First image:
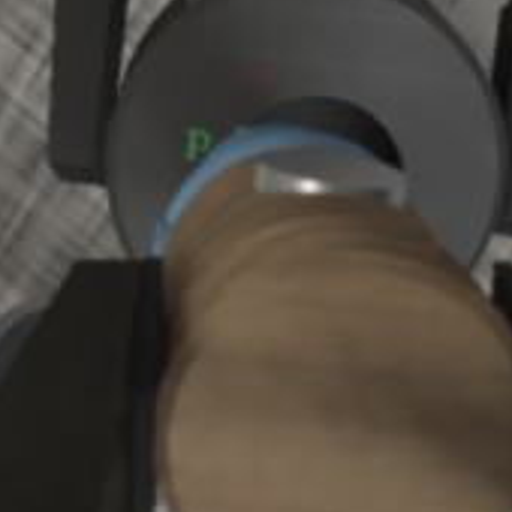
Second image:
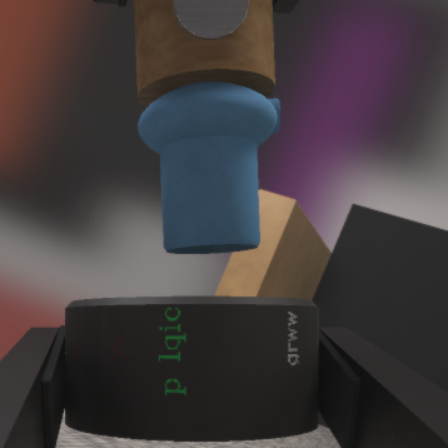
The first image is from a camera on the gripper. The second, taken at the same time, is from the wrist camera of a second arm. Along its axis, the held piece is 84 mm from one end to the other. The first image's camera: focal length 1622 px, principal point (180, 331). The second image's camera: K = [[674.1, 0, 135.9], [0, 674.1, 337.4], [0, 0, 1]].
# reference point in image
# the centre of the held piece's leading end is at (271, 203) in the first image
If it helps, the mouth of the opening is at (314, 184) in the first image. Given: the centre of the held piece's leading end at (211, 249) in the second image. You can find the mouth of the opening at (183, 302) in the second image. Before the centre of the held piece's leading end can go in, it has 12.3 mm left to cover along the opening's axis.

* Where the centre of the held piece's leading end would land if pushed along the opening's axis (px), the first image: (268, 181)
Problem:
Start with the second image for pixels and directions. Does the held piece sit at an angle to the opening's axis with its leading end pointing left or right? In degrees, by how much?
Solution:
2° right
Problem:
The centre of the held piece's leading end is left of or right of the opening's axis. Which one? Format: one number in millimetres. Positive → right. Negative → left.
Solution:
+6.5
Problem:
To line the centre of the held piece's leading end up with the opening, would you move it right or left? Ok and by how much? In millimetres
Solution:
6.5 mm left
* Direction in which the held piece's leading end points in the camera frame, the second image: [0.04, 1.00, 0.03]
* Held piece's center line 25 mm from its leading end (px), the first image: (288, 255)
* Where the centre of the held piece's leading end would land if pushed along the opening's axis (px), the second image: (211, 302)
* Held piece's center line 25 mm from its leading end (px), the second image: (207, 141)
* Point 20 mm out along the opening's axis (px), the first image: (324, 222)
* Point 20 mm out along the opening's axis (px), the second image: (183, 216)
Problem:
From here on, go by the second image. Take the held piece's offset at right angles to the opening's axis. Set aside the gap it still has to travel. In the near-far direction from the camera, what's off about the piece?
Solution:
It's too far from the camera.
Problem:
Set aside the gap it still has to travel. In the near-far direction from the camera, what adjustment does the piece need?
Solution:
Move it nearer the camera.
